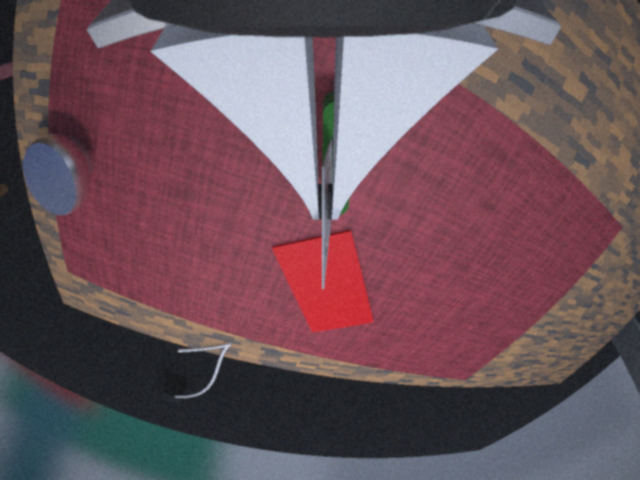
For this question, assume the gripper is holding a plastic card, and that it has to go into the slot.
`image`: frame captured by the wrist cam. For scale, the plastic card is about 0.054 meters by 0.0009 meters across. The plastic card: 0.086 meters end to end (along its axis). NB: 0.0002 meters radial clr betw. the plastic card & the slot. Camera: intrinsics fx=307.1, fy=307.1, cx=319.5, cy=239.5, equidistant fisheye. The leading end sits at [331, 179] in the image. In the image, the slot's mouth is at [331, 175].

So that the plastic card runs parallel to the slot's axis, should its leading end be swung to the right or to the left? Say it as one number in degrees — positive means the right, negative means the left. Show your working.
Leading end at [331, 179]
50 mm back along its center line: [327, 203]
If it were straight, that would be at [333, 220]
The difference has a component of 4.7 px to the left
At about 1.95 px/mm, that's 4.7 / 1.95 = 2.4 mm
Its rear end leans asin(2.4 / 50) = 3° that way, so its leading end points to the right
Final answer: -3

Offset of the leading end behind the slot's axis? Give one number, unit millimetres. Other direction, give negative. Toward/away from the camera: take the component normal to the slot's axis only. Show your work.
Leading end at [331, 179], slot at [331, 175]
Gap along the axis ≈ 5.3 mm
Pushed straight in, it lands at [331, 175]
Its miss has a component of 0.1 px away from the viewer
Scale that way ≈ 1.34 px/mm
Offset = 0.1 / 1.34 = 0.1 mm
Final answer: 0.1

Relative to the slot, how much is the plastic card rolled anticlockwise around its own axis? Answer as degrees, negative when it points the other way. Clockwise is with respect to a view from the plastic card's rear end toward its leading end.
1

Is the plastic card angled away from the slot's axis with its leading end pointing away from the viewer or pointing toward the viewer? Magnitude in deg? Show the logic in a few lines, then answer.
If it were straight, the plastic card would be seen about 26° from end-on
It's seen about 15° from end-on
Its rear end leans 26 - 15 = 11° toward the viewer, so its leading end points away from the viewer
Final answer: away, 11°

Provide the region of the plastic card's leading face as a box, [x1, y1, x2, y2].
[330, 140, 332, 215]

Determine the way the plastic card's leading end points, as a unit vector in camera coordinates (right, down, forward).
[0.07, -0.44, 0.90]
